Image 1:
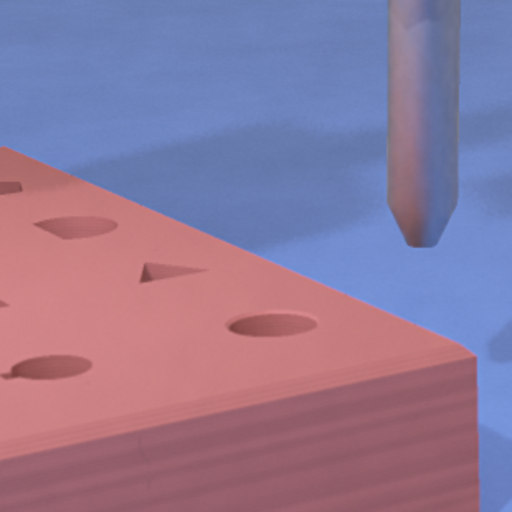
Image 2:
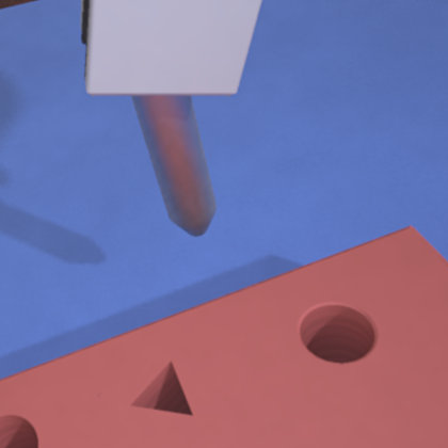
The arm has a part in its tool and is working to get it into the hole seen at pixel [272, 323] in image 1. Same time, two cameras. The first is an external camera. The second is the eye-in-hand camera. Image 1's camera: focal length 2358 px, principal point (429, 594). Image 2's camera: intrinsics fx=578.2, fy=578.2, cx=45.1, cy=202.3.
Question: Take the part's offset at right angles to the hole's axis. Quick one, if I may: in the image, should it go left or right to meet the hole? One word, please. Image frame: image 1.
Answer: left
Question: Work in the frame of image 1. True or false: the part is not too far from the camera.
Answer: False
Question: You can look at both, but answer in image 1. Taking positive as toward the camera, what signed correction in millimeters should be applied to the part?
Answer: +23 mm
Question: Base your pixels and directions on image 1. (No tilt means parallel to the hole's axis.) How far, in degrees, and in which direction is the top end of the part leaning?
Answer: 2° to the right
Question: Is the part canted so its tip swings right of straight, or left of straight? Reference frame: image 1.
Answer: Left
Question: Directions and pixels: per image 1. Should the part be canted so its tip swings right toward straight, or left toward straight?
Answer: Right
